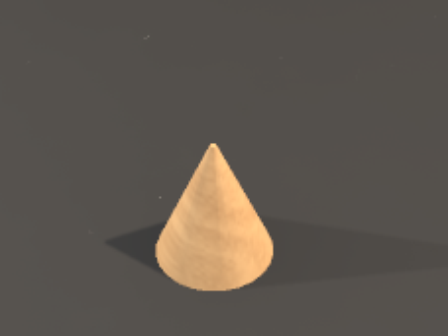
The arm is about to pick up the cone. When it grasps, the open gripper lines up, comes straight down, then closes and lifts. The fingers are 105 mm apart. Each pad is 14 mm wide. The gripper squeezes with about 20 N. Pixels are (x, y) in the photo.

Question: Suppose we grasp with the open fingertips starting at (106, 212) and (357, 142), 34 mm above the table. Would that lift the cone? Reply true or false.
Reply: true
